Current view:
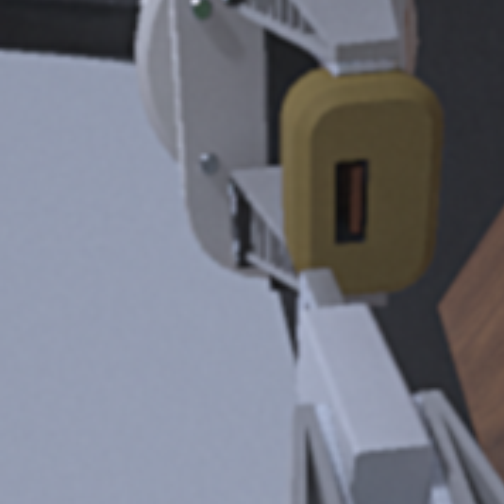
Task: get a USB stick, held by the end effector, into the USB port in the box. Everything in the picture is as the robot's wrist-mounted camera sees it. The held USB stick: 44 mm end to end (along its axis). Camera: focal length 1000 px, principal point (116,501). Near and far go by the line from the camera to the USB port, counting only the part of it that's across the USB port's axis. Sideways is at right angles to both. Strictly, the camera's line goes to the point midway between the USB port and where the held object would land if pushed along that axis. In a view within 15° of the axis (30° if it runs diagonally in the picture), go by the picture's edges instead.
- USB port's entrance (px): (351,202)
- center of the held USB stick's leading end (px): (313,304)
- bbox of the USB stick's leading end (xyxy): [296, 267, 330, 338]
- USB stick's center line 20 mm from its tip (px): (343,379)
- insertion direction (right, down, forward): [0.02, -0.53, 0.85]
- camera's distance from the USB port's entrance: 15.9 cm
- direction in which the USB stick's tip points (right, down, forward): [-0.06, -0.67, 0.74]
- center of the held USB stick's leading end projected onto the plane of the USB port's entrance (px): (310,296)

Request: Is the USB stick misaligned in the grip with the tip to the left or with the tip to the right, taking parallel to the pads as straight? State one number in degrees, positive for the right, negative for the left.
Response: 0

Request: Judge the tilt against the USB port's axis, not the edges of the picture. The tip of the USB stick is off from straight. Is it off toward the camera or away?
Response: toward

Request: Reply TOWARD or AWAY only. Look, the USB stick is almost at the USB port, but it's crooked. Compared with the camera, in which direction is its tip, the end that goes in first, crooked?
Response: TOWARD

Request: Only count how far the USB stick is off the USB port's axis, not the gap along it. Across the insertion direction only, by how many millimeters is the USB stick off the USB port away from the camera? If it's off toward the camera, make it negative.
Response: +10 mm

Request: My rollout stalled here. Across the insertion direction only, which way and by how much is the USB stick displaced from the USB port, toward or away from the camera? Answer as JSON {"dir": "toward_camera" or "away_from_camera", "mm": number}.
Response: {"dir": "away_from_camera", "mm": 10}

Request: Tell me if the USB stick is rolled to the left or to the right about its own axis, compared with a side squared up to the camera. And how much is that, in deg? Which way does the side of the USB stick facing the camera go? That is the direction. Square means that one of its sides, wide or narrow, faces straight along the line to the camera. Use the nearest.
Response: 21° right
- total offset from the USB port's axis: 15 mm
